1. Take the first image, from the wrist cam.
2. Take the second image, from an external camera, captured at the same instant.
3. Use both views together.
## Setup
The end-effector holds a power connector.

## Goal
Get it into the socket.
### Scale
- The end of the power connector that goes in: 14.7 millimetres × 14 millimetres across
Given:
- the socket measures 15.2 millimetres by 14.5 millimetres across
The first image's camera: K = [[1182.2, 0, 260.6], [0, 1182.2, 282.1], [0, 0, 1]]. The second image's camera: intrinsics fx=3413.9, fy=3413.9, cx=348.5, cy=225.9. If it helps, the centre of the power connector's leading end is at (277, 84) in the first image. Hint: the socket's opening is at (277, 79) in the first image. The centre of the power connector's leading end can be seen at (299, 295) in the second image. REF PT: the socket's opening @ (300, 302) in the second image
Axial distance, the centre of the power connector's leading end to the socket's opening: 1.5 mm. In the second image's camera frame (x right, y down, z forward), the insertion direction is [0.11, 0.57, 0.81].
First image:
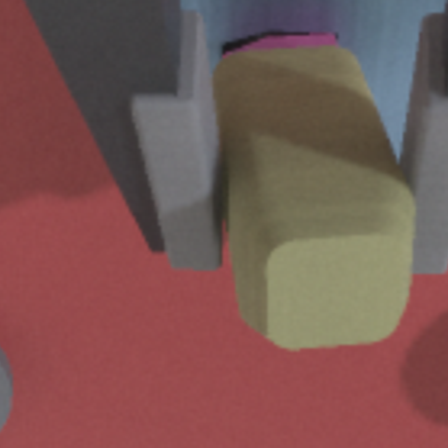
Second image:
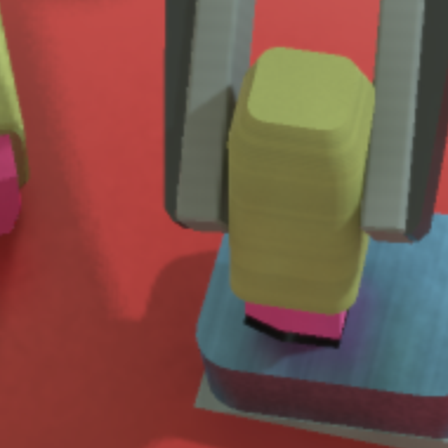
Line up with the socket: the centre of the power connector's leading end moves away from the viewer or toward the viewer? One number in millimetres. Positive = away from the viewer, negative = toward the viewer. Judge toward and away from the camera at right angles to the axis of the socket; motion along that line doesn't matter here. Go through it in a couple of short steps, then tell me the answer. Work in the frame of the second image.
The second image: tip at (299, 295), socket at (300, 302)
The first image: tip at (277, 84), socket at (277, 79)
Let g be the gap along the axis, d the offset away from the second image's camera, and s the offset to the right in the second image
s ≈ 0.1 mm
In the second image it looks 0.9 mm out along the axis: 0.57 g + 0.82 d = 0.9
In the first image it looks 0.7 mm out along the axis: 0.52 g - 0.81 d - 0.28 s = 0.7
Solving: g = 1.5 mm, d = 0.1 mm
Answer: -0.1
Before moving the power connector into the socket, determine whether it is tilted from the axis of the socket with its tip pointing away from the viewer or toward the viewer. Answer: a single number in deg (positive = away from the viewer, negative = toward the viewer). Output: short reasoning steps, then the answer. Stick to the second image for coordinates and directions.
Tip at (299, 295)
30 mm back along its center line: (301, 166)
If it were straight, that would be at (274, 177)
The difference has a component of 6.4 px away from the viewer
At about 5.64 px/mm, that's 6.4 / 5.64 = 1.1 mm
Its tail end leans asin(1.1 / 30) = 2° that way, so its tip points toward the viewer
Answer: -2
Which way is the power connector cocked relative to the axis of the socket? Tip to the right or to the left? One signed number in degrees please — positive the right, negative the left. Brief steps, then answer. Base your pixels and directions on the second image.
Tip at (299, 295)
30 mm back along its center line: (301, 166)
If it were straight, that would be at (274, 177)
The difference has a component of 28.3 px to the right
At about 7.05 px/mm, that's 28.3 / 7.05 = 4.0 mm
Its tail end leans asin(4.0 / 30) = 8° that way, so its tip points to the left
Answer: -8
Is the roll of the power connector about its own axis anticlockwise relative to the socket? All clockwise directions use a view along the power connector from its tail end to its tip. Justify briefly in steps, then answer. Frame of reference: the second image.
Across its tip, its midline runs from (251, 288) to (348, 303)
Matched to the socket, that would run from (251, 286) to (347, 305)
So it's rolled about 3° anticlockwise
Answer: Yes
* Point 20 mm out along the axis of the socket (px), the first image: (278, 165)
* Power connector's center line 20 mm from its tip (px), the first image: (298, 160)
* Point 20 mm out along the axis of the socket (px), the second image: (283, 225)
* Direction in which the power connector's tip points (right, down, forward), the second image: [-0.02, 0.63, 0.78]
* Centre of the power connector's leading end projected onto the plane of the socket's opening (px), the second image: (300, 301)
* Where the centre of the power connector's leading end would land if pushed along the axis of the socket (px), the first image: (277, 78)
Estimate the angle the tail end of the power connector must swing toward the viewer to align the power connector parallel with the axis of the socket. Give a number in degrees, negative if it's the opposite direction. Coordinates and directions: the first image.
-5
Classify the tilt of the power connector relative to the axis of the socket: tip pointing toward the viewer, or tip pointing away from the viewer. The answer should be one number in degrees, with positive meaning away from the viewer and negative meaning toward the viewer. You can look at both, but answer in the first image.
5
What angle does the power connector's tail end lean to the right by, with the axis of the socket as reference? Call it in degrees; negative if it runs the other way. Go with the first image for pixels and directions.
7
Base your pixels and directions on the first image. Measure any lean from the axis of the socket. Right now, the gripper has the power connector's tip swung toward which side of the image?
Left
